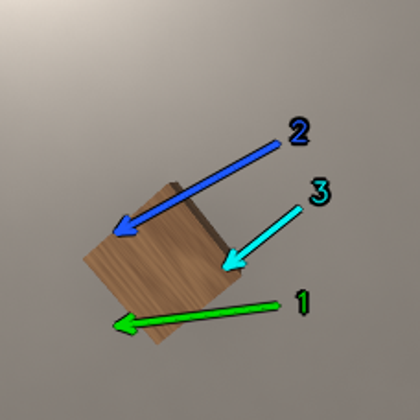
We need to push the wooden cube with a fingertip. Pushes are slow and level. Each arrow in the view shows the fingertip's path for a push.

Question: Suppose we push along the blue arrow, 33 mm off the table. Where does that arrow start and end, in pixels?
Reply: From (277, 143) to (117, 232)

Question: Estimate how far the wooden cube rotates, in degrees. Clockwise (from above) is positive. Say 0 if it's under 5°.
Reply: -47
